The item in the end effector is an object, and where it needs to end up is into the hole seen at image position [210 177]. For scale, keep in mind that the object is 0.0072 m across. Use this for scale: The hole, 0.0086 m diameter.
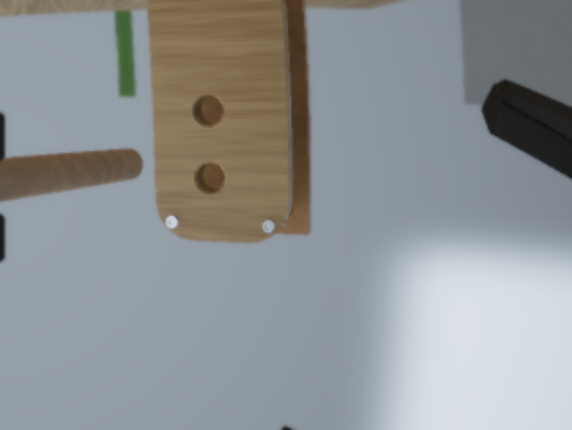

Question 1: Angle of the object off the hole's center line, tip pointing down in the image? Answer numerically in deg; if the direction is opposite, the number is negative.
+3.4
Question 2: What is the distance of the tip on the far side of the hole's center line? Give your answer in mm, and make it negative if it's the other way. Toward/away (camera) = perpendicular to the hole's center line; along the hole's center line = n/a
+0.3
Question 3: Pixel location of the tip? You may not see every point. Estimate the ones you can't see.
(129, 164)
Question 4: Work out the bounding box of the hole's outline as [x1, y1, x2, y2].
[196, 163, 224, 192]
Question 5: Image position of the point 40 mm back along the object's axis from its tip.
(36, 175)
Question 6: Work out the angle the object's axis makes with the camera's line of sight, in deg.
24.2°
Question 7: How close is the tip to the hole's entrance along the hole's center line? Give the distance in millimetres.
51.8 mm
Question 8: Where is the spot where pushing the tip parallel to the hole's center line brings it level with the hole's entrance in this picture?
(197, 145)
